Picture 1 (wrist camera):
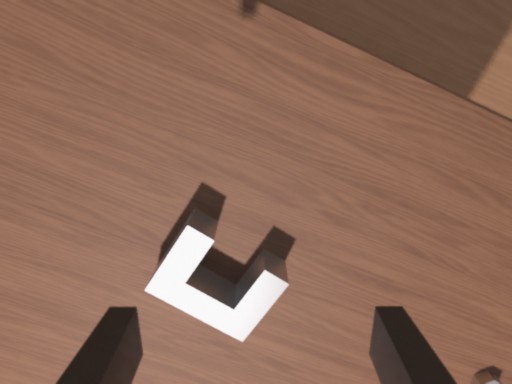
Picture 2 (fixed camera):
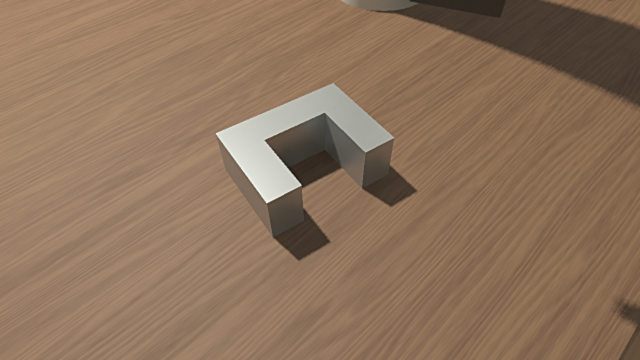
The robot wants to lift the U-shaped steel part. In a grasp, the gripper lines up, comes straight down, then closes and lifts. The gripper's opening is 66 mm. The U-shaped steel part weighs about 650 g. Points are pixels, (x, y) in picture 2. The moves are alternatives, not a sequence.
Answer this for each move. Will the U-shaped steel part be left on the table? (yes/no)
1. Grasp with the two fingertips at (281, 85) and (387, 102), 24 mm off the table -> yes
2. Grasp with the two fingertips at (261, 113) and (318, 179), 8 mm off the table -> no
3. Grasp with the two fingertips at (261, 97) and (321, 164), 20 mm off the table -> no
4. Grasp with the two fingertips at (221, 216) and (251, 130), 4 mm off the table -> yes
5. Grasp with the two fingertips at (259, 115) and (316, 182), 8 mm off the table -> no
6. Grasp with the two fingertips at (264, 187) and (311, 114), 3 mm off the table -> yes
